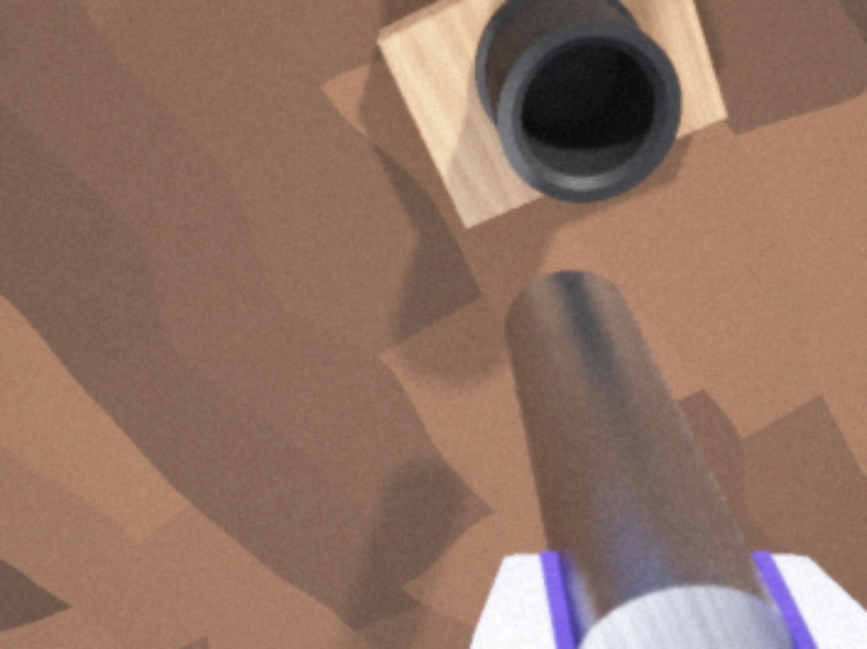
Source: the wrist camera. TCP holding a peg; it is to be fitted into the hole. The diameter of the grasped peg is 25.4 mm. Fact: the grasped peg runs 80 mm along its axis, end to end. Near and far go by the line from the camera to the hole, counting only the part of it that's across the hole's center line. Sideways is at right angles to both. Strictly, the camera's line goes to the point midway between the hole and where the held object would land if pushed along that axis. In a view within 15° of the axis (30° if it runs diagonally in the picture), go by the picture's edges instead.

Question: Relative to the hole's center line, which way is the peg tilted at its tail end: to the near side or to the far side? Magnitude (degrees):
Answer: 0.4 degrees to the far side
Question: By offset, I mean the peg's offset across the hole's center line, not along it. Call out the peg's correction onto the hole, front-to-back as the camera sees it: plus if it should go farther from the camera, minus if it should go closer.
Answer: -33.8 mm
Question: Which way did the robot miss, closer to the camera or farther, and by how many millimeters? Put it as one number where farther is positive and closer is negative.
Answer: +33.8 mm
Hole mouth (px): [589, 116]
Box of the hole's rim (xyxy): [521, 46, 657, 180]
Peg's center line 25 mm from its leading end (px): [591, 397]
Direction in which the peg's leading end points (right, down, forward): [-0.02, -0.47, 0.88]
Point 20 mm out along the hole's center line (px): [609, 147]
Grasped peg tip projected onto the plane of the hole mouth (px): [557, 296]
